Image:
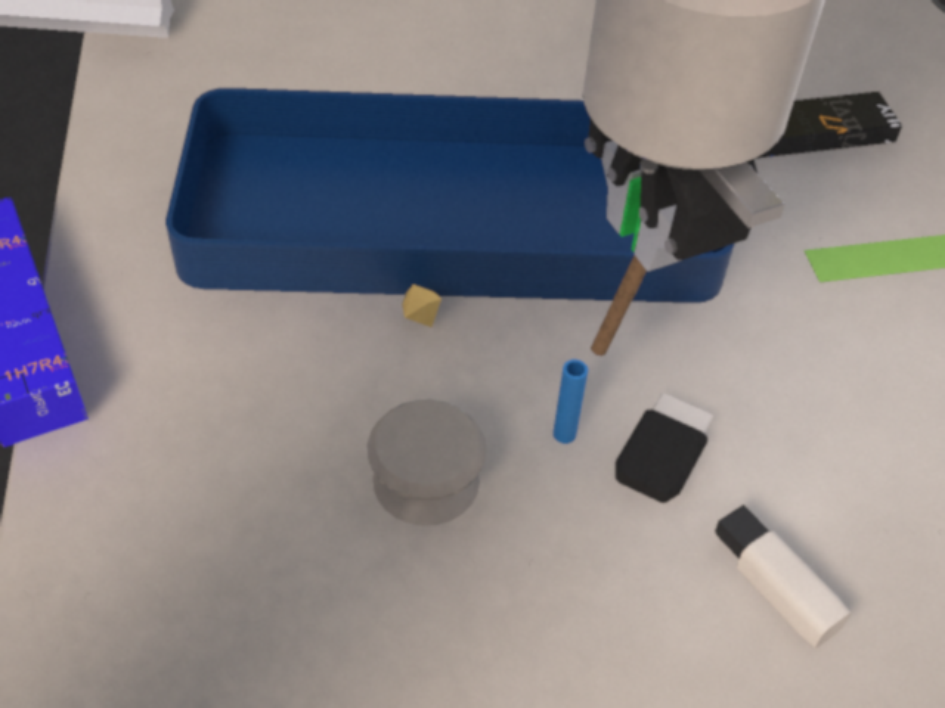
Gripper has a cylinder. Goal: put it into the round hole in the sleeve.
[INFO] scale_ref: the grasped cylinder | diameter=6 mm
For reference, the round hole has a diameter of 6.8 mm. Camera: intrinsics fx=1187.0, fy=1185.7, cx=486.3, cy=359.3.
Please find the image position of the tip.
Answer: [597, 351]
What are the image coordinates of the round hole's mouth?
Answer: [575, 369]
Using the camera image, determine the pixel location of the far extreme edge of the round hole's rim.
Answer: [576, 362]
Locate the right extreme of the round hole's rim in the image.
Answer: [584, 370]
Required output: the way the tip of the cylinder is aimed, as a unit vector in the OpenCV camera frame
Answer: [-0.27, 0.68, 0.69]
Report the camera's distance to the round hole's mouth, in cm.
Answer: 43.4 cm
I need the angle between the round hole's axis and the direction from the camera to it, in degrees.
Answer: 40 degrees
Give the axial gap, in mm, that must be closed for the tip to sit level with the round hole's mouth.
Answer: 9.8 mm
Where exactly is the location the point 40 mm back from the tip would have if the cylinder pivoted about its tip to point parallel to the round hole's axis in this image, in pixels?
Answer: [612, 274]
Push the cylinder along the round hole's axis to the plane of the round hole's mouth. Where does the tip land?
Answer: [594, 368]
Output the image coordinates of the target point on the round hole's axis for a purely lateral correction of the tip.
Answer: [578, 351]
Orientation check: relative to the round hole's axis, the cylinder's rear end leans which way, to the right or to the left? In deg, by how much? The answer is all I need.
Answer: right, 11 degrees
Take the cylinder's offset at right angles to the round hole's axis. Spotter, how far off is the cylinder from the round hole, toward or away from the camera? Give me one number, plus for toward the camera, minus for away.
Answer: -1.8 mm
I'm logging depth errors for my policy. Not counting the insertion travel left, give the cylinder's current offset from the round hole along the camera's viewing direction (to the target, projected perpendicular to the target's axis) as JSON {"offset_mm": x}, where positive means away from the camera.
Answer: {"offset_mm": 1.8}
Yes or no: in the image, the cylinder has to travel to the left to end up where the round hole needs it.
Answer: Yes
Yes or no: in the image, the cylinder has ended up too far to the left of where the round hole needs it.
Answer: No
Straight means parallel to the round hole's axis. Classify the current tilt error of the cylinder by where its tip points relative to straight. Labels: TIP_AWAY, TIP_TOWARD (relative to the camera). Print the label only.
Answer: TIP_TOWARD
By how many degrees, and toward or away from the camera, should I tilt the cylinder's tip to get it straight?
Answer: 7 degrees, away from the camera.
